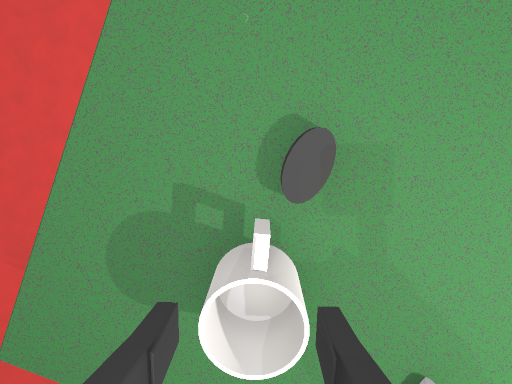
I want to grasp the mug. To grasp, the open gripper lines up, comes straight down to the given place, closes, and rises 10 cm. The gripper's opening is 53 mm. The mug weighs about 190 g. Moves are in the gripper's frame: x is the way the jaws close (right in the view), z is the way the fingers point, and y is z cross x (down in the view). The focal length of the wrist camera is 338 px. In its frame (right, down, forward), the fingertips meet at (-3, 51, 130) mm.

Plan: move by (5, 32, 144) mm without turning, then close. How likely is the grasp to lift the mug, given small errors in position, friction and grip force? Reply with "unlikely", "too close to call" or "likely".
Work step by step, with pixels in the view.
Open fingertips: (229, 259) and (294, 260)
Their height above the table: 29 mm
Way in: a finger hits the mug at (221, 293).
Answer: unlikely
